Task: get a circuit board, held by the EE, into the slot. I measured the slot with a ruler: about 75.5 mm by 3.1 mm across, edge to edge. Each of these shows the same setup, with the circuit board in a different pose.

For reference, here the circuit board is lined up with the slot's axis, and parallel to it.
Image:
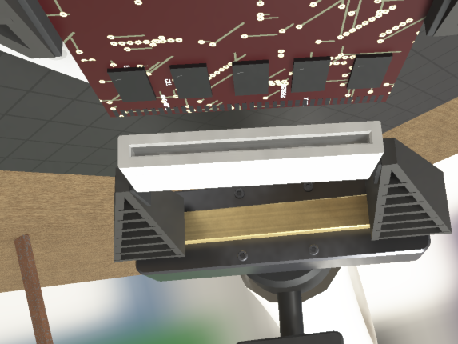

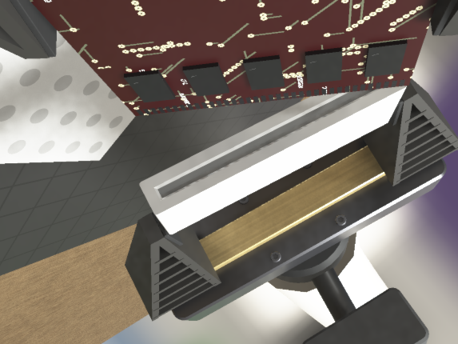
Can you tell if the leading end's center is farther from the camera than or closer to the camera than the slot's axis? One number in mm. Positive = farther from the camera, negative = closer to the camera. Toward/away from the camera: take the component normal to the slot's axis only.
4.2
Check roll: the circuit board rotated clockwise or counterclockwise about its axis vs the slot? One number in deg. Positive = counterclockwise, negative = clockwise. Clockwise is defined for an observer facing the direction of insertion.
-25
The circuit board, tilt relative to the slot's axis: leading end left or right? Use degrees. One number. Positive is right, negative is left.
7

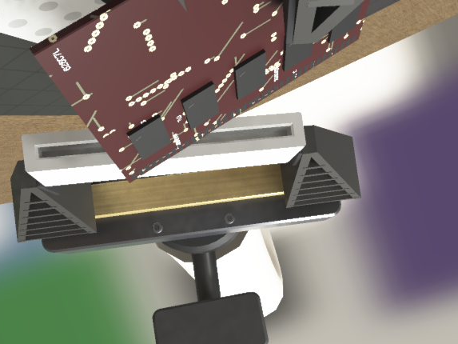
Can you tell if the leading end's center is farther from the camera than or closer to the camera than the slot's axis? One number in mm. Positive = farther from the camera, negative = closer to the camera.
9.6
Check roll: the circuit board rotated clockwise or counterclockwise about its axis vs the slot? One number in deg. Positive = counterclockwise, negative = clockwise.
26
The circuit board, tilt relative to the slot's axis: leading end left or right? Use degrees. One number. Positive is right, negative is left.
12

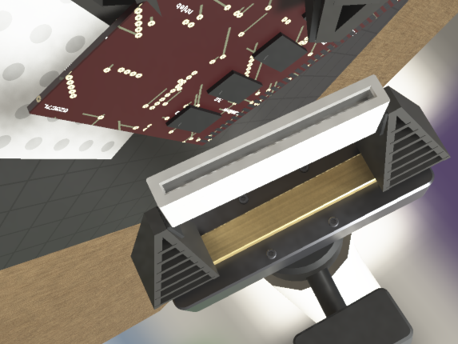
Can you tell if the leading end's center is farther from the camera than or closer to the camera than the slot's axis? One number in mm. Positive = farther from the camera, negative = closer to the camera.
5.2
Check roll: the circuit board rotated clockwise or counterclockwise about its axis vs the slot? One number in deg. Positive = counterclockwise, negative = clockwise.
-2
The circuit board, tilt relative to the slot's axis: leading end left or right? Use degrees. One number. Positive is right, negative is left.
26

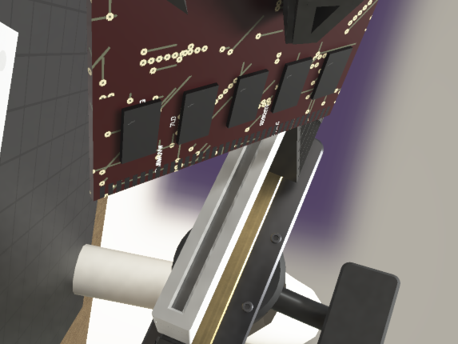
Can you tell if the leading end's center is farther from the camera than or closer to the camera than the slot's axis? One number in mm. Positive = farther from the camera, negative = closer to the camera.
2.1
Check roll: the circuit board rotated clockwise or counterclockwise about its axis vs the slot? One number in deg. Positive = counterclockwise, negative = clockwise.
-33
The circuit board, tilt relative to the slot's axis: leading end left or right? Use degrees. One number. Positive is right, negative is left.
-5

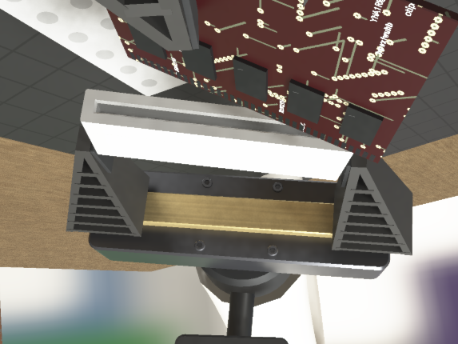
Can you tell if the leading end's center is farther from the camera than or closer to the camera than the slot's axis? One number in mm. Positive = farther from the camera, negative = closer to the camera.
-4.9
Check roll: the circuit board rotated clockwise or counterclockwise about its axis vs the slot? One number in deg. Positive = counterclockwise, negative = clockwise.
-20
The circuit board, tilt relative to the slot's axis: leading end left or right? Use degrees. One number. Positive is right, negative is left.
5

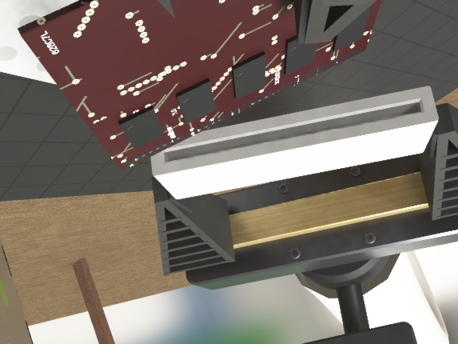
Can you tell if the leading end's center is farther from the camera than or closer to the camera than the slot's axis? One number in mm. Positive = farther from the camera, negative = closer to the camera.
4.3
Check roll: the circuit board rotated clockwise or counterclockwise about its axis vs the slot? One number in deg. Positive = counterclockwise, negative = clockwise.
19
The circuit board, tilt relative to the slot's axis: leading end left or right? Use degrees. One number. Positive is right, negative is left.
-7

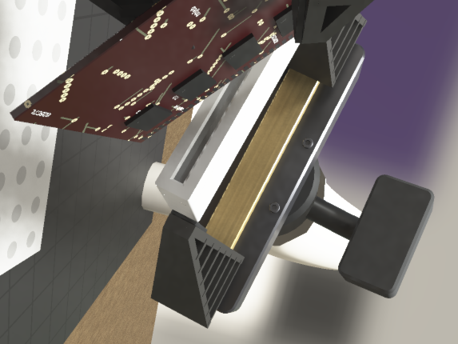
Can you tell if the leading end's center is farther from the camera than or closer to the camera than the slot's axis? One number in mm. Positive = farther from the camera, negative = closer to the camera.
-5.5
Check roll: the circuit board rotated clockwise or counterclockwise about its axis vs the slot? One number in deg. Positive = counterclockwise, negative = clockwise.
-32
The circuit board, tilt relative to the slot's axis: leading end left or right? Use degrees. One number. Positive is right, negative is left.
10
